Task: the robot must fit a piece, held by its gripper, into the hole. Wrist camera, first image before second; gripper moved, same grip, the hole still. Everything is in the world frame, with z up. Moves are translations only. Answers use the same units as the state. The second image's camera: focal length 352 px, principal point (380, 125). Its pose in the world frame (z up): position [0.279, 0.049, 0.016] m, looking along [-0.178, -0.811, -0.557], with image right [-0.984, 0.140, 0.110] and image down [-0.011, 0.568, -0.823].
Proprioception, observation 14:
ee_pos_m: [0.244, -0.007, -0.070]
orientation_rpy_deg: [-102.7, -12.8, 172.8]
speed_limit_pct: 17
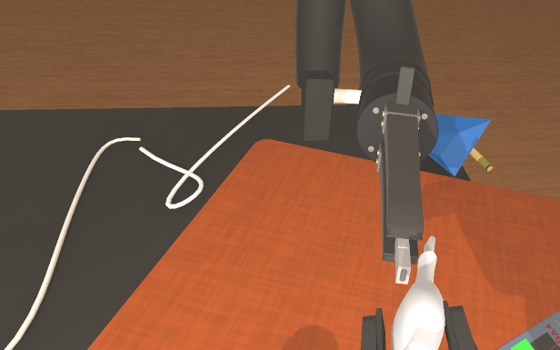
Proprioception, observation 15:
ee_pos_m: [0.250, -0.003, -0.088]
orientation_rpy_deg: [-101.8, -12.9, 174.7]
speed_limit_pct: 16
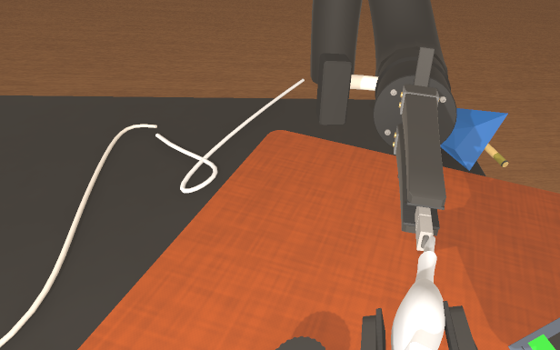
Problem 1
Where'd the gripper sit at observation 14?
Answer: [0.244, -0.007, -0.070]

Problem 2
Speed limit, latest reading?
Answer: 16%

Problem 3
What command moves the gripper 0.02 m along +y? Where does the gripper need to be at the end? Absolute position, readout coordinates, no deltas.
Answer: [0.250, 0.017, -0.088]
